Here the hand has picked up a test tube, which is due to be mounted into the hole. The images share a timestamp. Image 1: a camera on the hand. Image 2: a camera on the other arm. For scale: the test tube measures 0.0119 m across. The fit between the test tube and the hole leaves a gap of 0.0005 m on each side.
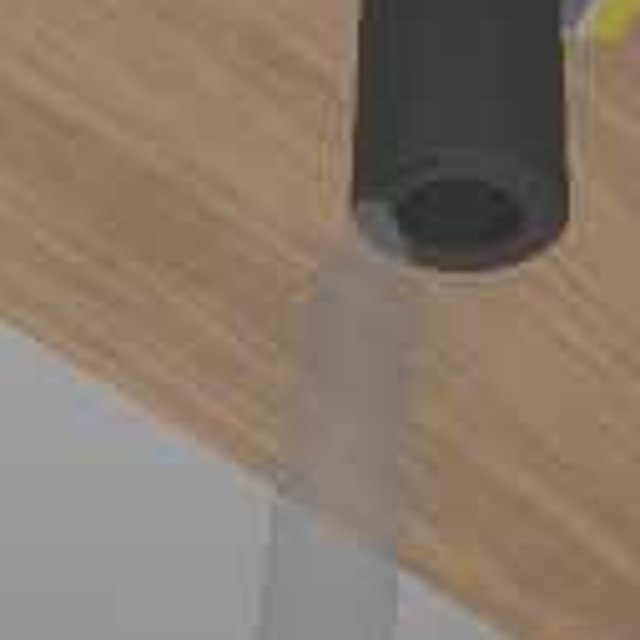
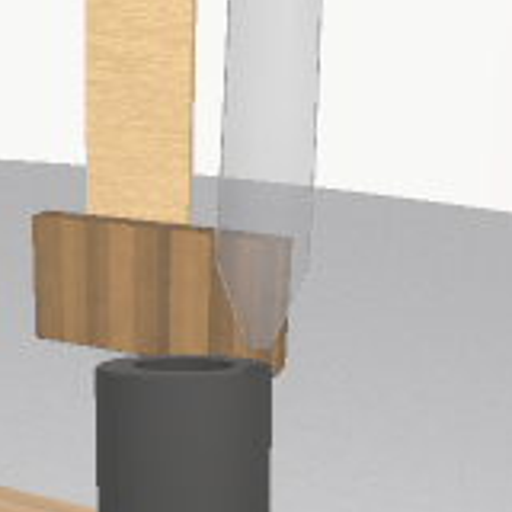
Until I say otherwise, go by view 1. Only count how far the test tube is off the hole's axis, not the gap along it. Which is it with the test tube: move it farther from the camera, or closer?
Move it farther from the camera, 3.7 mm.

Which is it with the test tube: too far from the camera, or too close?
Too close to the camera, 3.7 mm.

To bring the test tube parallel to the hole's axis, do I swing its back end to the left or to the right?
Right

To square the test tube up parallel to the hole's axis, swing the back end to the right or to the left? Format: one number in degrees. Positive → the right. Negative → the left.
3.2
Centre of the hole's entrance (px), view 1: (459, 216)
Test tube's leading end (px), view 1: (373, 209)
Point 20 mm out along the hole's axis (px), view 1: (457, 385)
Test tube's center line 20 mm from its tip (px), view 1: (354, 381)
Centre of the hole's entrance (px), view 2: (183, 364)
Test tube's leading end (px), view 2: (257, 348)
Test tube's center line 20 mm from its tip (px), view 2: (266, 190)
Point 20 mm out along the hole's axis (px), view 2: (183, 205)
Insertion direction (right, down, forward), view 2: [0.00, 0.98, 0.18]
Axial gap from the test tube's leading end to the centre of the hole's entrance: 2.0 mm
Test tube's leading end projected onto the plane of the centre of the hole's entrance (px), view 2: (257, 363)
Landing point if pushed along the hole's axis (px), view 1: (373, 193)

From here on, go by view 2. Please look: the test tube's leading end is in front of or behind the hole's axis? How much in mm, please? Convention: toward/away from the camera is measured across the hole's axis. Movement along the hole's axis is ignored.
1.3 mm behind

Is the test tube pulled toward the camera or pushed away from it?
pushed
